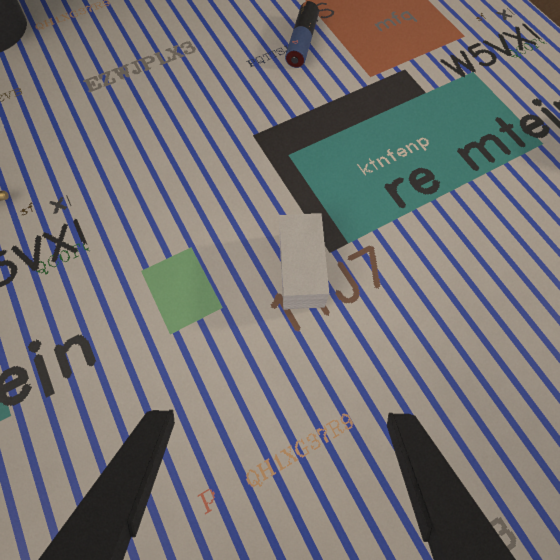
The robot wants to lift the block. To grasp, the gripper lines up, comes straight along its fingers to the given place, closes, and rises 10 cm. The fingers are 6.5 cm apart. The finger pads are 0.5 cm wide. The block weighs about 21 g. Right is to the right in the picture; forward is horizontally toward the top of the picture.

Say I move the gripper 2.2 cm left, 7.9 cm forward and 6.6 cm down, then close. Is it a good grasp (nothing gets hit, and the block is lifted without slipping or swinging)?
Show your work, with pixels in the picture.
Open fingertips: (177, 265) and (300, 266)
Their height above the table: 1.4 cm
Way in: a finger hits the block at (302, 281).
Answer: No.

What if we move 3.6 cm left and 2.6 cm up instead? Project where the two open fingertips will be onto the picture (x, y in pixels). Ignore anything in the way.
(0, 410) and (264, 414)

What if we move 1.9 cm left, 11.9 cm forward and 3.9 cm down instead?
(179, 170) and (308, 171)
